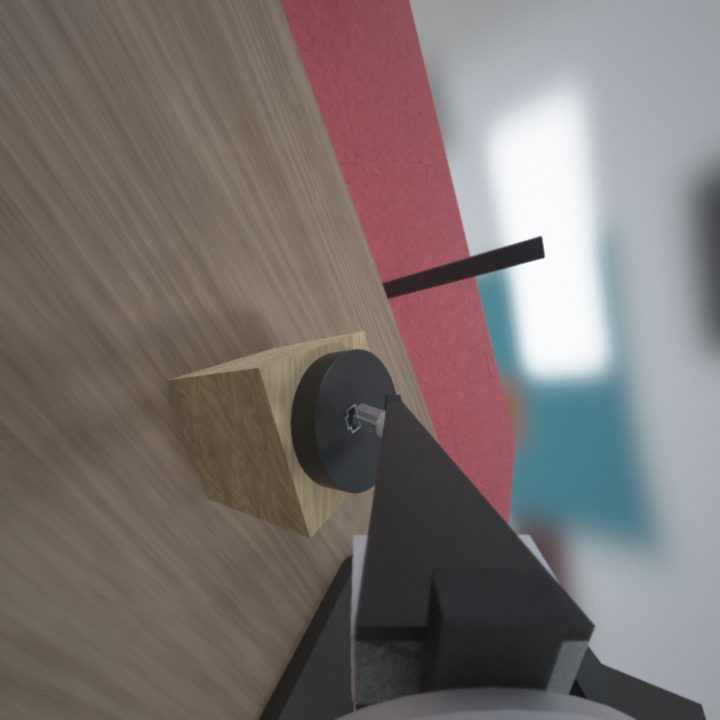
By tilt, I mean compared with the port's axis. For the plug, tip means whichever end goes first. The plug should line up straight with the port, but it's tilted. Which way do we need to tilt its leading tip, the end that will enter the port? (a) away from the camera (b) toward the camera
a

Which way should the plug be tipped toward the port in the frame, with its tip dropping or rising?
dropping

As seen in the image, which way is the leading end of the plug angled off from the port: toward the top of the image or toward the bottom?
top

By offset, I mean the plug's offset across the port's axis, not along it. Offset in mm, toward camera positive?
-1 mm

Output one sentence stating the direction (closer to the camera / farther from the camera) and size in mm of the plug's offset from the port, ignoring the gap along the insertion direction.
The plug is 1 mm farther from the camera.

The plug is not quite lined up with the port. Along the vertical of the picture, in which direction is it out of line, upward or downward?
Upward

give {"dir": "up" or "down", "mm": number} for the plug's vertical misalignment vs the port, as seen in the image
{"dir": "up", "mm": 2}
